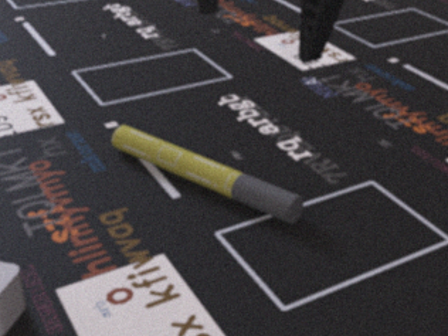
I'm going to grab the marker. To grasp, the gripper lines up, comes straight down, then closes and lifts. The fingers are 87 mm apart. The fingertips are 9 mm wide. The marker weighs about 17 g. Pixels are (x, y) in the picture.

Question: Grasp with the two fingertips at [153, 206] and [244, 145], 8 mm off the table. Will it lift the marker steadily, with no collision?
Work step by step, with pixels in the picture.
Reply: Way in: clear.
The fingers overlap it by 8 mm from their tips.
Width at the pads: 15 mm
Once gripped, the pads press on it about 5° from head-on.
Weight: about 17 g
Center of mass: [201, 170], 2 mm horizontally from the middle of where it's gripped
The pads can hold that.
Answer: Yes
